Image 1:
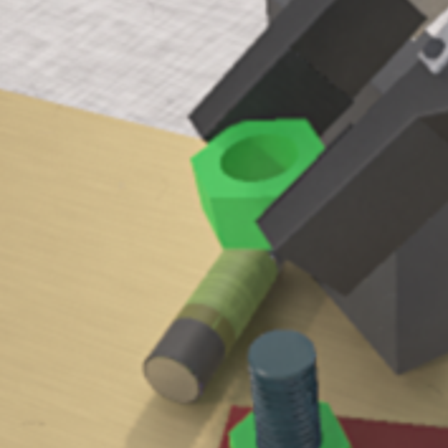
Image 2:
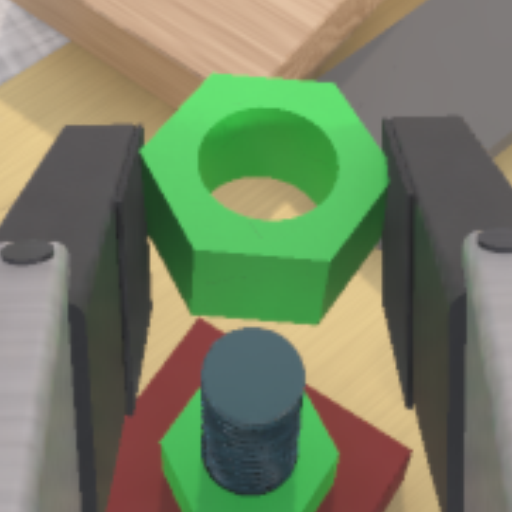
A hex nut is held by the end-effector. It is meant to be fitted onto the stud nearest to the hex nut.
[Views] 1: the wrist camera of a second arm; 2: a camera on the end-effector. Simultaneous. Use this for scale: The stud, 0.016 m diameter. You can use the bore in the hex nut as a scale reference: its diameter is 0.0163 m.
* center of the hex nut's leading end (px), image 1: [269, 209]
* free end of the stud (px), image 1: [281, 352]
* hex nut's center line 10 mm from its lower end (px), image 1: [262, 171]
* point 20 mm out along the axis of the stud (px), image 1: [276, 286]
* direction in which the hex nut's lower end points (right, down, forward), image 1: [0.14, 0.82, 0.56]
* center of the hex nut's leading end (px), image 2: [260, 230]
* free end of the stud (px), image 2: [253, 373]
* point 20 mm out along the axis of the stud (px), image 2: [256, 311]
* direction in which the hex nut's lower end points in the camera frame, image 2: [-0.06, 0.66, 0.75]
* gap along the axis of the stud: 41.4 mm
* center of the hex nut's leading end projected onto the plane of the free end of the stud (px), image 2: [253, 373]
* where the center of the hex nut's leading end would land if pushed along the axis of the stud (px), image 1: [281, 352]
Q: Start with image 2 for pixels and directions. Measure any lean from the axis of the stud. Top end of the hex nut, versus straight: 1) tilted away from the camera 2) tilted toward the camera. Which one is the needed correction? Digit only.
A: 2
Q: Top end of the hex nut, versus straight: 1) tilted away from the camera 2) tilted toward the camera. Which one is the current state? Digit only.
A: 1
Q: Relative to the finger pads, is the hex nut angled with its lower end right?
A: no
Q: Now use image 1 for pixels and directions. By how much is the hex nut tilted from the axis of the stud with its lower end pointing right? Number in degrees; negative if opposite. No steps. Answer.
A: 5
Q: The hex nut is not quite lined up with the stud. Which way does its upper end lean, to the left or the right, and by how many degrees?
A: To the left, 5°
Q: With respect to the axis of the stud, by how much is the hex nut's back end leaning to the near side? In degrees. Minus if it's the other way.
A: -1
